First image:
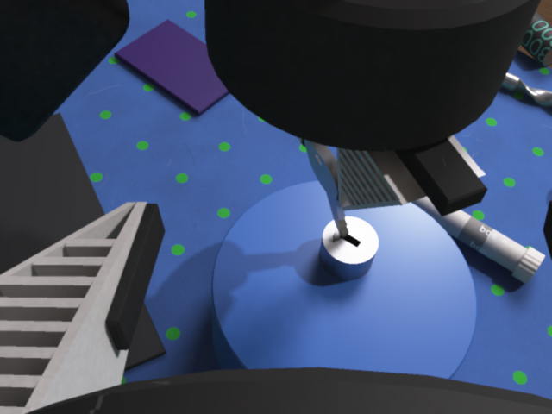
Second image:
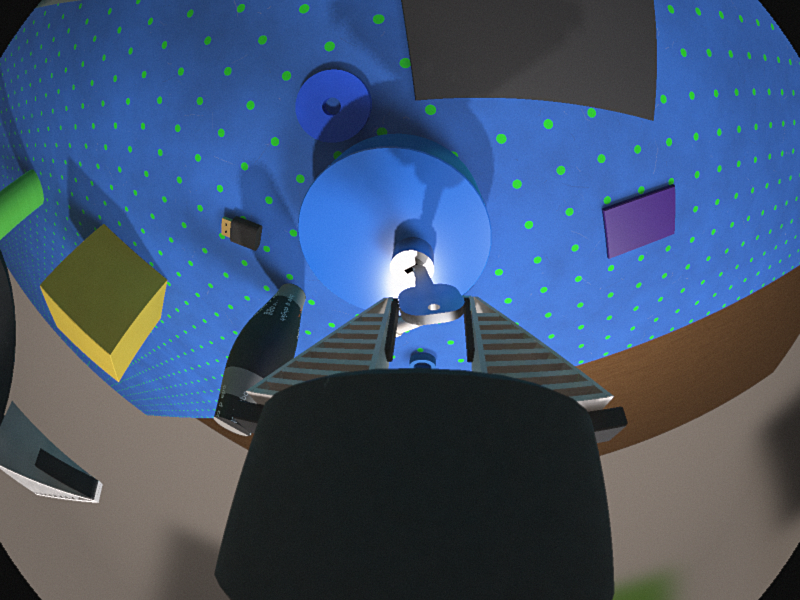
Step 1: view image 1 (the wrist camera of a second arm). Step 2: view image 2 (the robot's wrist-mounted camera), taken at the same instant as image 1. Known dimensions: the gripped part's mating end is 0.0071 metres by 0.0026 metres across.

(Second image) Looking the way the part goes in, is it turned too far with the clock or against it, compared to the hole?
With it
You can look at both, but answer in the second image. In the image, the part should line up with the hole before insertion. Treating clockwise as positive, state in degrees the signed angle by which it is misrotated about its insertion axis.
+30°
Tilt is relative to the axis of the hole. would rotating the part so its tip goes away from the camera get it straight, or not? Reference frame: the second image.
no
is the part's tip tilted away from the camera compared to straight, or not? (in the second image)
yes
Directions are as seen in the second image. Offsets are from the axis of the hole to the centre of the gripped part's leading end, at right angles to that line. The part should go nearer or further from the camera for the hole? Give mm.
Further, 1.7 mm.
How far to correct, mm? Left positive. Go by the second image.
2.3 mm
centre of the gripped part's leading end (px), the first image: [344, 234]
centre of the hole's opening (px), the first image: [350, 239]
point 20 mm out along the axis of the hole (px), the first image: [359, 207]
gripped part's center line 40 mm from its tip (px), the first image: [324, 160]
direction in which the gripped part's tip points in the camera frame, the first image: [0.24, 0.63, 0.74]
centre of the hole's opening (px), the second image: [411, 269]
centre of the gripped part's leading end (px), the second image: [416, 267]
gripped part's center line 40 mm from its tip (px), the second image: [433, 309]
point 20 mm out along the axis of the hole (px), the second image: [408, 297]
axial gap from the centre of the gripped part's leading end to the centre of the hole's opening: 0.7 mm
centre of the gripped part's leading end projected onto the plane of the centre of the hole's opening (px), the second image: [417, 266]
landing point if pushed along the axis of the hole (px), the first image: [344, 235]
